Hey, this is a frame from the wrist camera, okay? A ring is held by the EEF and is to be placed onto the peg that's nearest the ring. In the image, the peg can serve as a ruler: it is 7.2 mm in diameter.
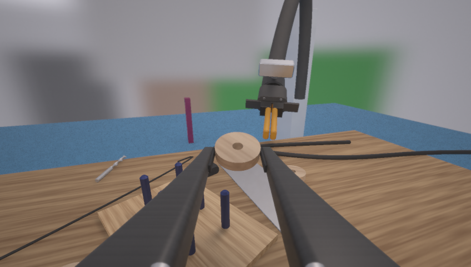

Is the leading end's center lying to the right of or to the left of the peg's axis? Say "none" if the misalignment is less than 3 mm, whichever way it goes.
Right

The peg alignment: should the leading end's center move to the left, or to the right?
Left
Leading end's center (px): (237, 154)
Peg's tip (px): (224, 191)
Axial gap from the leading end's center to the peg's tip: 31.4 mm
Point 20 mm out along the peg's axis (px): (224, 168)

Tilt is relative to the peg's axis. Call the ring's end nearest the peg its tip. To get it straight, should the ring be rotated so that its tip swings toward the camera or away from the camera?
Toward the camera

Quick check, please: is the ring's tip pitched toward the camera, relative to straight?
No

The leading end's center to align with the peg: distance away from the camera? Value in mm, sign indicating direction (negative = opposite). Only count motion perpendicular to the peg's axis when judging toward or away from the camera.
0.7

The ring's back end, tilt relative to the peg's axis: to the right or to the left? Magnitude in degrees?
Right, 1°
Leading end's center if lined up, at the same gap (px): (223, 154)
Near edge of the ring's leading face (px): (238, 171)
